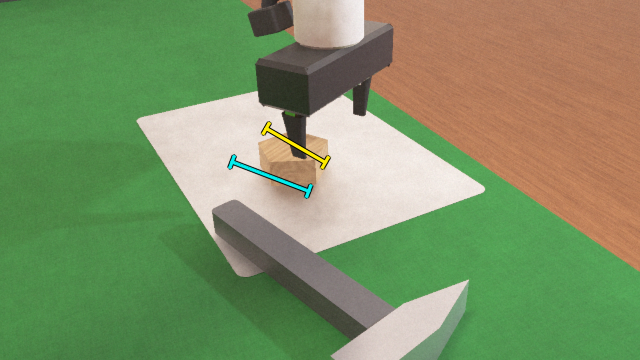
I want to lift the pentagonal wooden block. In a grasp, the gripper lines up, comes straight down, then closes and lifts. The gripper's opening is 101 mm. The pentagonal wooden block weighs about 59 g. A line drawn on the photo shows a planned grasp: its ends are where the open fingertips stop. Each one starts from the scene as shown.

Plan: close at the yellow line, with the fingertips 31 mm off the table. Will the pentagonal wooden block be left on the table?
Yes

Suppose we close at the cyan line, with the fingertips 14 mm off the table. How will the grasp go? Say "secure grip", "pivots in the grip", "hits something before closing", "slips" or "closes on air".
slips
